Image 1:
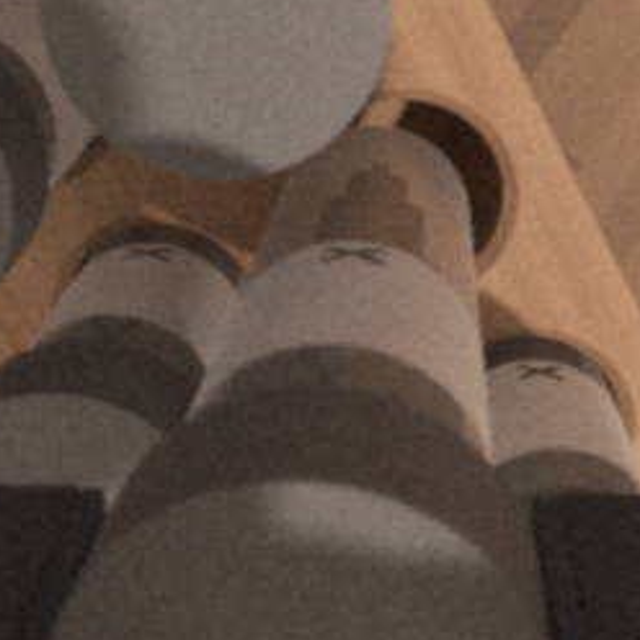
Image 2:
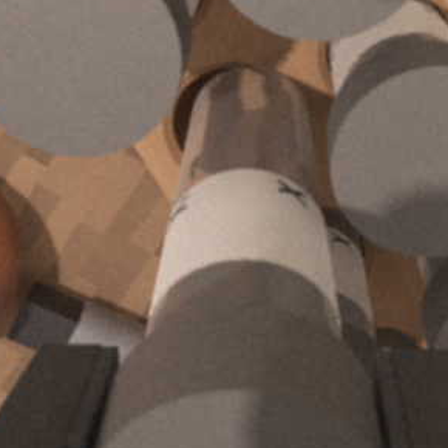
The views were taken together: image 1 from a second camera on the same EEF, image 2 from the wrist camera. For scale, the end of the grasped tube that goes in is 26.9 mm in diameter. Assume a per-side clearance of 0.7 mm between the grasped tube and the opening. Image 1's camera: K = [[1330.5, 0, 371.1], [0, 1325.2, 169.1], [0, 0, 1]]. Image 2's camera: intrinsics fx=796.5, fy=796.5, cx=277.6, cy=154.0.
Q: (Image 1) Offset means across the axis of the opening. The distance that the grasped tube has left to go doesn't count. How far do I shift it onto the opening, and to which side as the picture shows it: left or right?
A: 4 mm to the right
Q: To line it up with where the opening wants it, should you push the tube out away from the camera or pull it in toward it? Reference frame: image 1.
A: Pull in
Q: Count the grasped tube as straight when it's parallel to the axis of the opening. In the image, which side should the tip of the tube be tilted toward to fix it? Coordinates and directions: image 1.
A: Left
